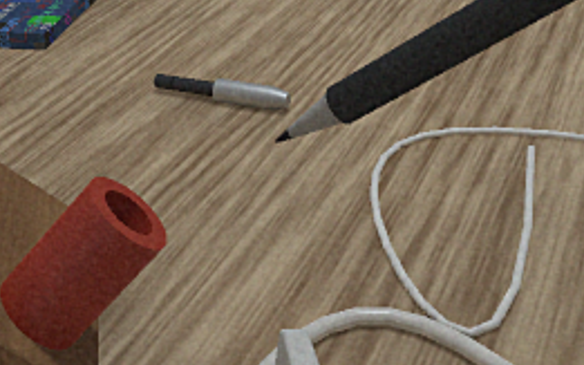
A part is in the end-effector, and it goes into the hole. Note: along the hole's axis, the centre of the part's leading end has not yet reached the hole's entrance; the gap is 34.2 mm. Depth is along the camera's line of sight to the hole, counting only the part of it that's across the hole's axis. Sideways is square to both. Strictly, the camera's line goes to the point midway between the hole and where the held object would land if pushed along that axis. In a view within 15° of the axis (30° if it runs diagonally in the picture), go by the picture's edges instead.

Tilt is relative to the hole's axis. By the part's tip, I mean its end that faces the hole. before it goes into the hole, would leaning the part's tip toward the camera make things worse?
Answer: no
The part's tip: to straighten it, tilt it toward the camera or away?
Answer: Toward, by 21°.
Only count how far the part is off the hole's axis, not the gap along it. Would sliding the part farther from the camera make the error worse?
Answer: Yes
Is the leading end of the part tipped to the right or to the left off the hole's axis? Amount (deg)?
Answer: 13° left
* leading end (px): x=276, y=141
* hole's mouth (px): x=128, y=212
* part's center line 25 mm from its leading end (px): x=364, y=91
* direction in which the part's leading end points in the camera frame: [-0.60, 0.43, 0.67]
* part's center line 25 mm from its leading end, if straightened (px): x=354, y=59
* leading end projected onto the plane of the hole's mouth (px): x=180, y=243
